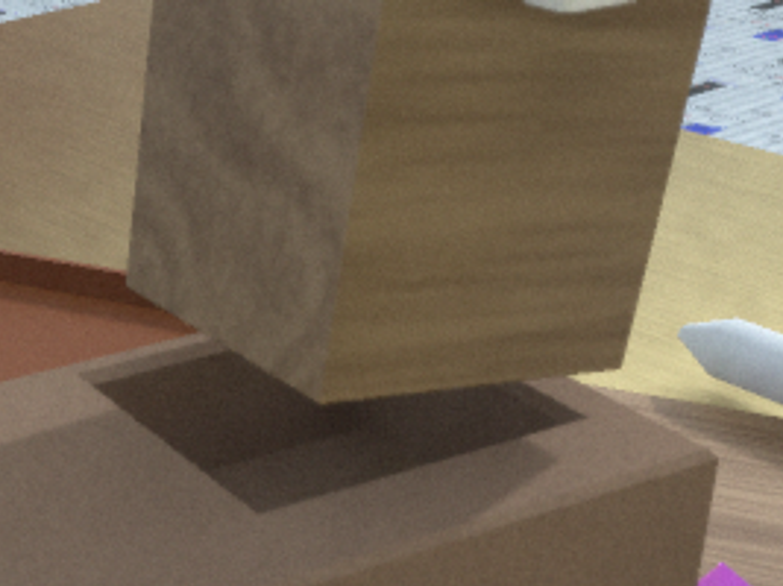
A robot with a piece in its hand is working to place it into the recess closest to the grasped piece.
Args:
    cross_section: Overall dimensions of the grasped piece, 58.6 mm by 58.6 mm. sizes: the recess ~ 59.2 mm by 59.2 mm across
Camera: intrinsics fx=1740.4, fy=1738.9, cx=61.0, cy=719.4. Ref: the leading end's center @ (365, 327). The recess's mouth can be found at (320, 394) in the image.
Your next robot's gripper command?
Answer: Tilt the piece's top 7 degrees left and 5 degrees to the near side, pivoting on its leading end. Shift the piece 7.0 mm left and 4.0 mm to the far side. Then guide it straight in.
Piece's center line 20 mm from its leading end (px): (385, 205)
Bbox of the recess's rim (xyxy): [90, 304, 571, 506]
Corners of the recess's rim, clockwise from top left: (90, 375), (367, 304), (571, 416), (262, 506)
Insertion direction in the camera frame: [0.06, 0.82, 0.57]
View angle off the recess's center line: 66 degrees
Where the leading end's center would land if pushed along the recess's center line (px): (361, 404)
